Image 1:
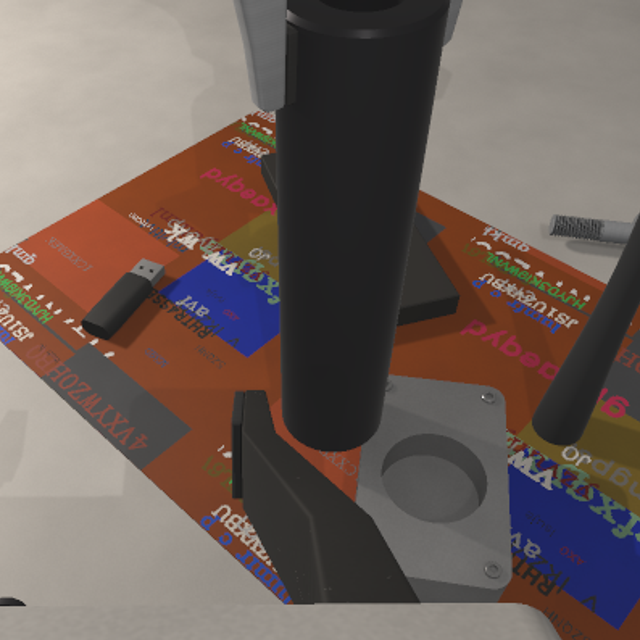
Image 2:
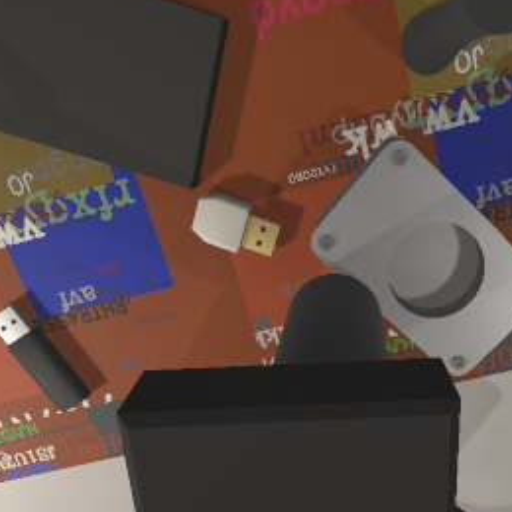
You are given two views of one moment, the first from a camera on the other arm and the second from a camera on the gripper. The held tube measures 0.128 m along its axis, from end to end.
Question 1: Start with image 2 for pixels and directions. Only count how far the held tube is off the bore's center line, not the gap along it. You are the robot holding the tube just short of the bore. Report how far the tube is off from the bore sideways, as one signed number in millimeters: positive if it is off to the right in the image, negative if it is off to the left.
-34 mm
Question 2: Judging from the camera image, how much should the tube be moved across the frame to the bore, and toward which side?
34 mm toward the right
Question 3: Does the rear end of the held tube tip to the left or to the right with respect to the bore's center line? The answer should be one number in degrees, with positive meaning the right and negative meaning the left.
0
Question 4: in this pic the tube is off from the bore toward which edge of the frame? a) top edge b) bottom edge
b
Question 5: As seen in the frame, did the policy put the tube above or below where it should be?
Below
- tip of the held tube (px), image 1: [331, 410]
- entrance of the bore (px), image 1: [434, 476]
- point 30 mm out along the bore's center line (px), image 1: [450, 420]
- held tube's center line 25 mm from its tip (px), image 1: [335, 360]
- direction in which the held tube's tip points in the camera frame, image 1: [0.02, 0.62, 0.79]
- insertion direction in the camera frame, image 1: [0.02, 0.62, 0.79]
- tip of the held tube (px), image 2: [334, 321]
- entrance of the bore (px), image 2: [436, 271]
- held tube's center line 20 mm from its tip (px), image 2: [333, 339]
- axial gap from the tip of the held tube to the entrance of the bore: 7 mm
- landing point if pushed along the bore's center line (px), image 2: [335, 315]
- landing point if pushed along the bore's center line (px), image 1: [330, 423]
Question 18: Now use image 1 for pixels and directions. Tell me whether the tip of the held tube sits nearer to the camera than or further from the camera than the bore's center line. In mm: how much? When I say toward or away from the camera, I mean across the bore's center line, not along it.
13 mm further
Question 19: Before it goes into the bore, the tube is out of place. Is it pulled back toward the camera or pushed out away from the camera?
Pushed out
